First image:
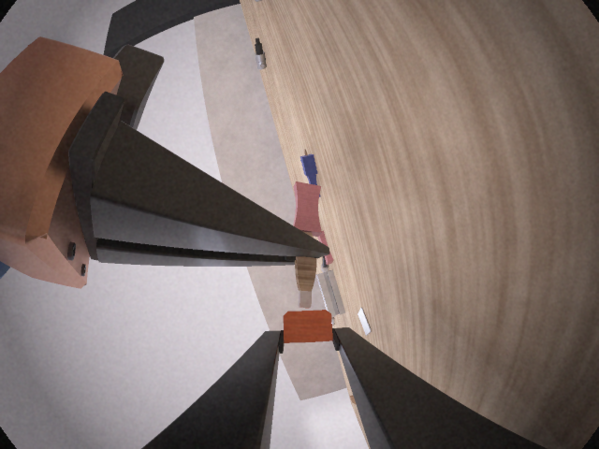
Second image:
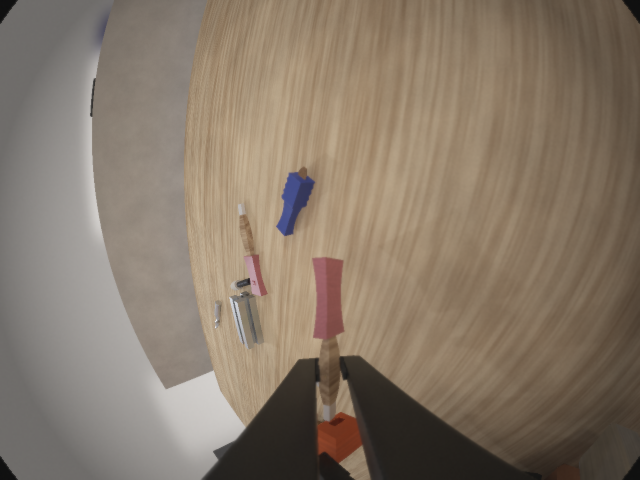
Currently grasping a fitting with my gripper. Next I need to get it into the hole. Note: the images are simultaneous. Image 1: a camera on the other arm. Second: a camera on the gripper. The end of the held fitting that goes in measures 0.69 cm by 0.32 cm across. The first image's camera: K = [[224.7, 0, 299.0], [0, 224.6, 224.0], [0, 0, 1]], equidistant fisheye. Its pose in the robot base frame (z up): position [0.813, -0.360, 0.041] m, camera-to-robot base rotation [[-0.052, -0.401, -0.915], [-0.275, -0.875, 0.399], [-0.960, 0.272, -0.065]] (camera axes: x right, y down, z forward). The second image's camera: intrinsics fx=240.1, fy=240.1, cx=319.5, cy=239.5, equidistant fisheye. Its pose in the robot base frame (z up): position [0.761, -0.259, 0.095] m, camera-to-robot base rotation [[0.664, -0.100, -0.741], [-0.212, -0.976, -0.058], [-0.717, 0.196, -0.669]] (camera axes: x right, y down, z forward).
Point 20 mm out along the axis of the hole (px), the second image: [336, 389]
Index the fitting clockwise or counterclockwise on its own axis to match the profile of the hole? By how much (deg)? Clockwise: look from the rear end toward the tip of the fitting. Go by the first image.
Clockwise, 15°
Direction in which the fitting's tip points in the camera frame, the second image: [0.01, 0.98, -0.18]
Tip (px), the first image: [304, 307]
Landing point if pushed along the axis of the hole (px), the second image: [329, 421]
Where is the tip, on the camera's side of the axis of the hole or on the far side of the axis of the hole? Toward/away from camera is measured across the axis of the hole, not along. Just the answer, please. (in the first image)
Far side
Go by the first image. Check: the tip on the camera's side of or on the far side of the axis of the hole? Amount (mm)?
Far side, 2.6 mm
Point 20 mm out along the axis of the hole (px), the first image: [307, 276]
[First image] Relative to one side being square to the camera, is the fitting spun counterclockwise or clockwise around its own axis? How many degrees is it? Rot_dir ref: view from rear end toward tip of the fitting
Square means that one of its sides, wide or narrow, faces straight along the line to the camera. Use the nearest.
Hard to tell from this view: probably between 1° counterclockwise and 40° counterclockwise. I'd look again from closer, or from another side.
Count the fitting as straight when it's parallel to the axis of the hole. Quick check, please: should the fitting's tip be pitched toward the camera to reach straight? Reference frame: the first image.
No
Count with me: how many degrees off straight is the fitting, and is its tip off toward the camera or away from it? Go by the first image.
2 degrees, toward the camera.
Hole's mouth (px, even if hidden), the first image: [309, 311]
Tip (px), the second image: [329, 418]
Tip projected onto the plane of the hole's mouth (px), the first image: [304, 311]
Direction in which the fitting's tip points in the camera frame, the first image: [-0.03, 0.90, -0.43]
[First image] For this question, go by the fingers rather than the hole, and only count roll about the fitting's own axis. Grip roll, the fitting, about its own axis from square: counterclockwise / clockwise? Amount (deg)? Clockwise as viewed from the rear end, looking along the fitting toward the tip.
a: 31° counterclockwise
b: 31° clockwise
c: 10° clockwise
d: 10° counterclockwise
b
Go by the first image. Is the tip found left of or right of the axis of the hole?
Left
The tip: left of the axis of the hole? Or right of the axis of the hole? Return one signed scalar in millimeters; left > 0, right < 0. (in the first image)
2.4
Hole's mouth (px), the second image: [336, 421]
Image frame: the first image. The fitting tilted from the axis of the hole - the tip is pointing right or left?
Left
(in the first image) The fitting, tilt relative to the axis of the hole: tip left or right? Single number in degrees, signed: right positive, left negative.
-4
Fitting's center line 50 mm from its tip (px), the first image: [306, 227]
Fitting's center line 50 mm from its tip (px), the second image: [329, 327]
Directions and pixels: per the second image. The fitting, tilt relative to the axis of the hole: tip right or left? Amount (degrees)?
Left, 1°
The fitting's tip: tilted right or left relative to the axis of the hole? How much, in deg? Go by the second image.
Left, 1°
